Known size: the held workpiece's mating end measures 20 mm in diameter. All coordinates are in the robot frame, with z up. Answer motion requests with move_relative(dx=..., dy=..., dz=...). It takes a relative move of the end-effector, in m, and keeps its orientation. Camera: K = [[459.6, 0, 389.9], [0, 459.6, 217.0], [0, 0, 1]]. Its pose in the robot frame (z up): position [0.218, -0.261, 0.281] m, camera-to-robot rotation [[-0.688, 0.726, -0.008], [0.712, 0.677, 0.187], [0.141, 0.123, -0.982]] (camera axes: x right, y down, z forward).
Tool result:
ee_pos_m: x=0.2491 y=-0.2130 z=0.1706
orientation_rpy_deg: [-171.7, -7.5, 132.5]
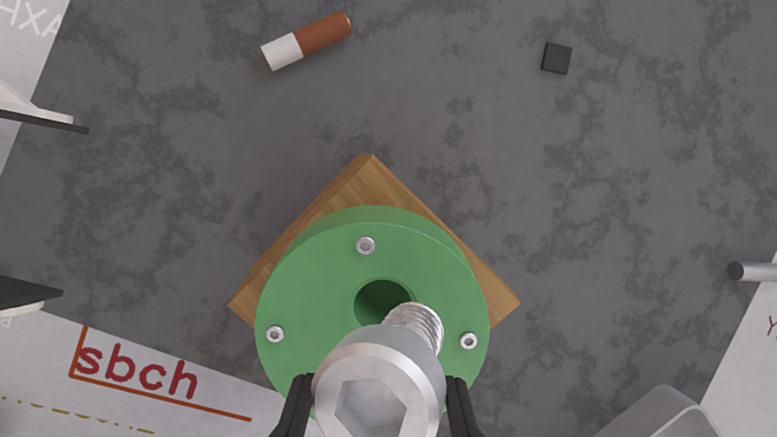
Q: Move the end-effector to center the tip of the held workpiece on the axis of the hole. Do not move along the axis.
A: move_relative(dx=0.0070, dy=-0.0077, dz=-0.0014)
